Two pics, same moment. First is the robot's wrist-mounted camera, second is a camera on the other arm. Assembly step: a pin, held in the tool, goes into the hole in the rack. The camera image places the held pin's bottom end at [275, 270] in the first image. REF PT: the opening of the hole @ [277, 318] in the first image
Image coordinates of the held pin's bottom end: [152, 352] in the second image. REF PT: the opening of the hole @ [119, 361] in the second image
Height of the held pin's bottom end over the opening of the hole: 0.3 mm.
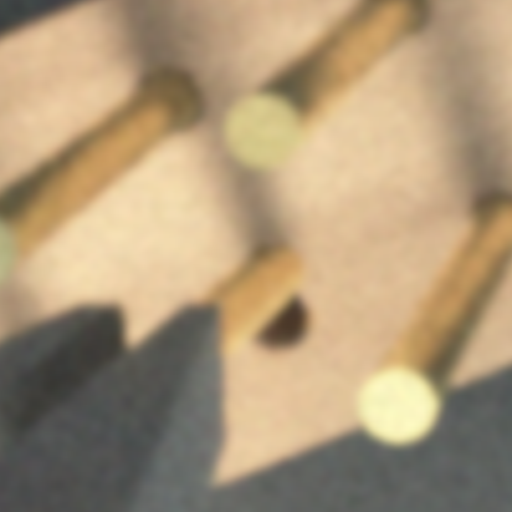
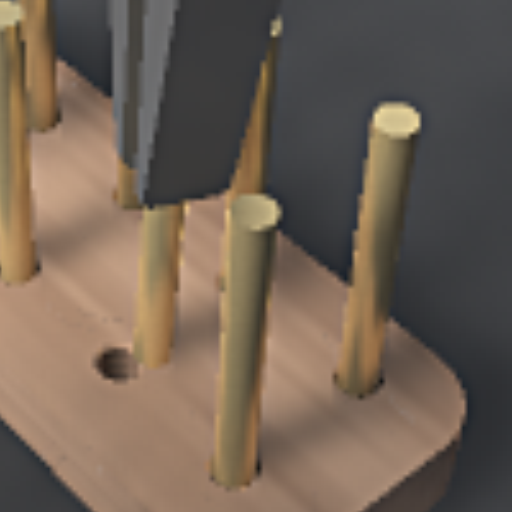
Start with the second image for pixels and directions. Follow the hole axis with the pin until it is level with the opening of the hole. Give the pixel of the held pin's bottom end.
[152, 354]
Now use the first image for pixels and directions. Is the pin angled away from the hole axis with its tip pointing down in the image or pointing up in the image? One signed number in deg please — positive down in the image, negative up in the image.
3.0
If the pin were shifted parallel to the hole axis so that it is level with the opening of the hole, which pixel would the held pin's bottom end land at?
[276, 269]
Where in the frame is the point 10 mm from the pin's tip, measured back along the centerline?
[236, 305]
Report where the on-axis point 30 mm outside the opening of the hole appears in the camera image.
[159, 468]
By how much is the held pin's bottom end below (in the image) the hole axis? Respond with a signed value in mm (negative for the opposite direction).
-3.8
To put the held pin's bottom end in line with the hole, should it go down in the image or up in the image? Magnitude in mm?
3.8 mm down
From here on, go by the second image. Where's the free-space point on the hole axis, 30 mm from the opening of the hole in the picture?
[119, 168]
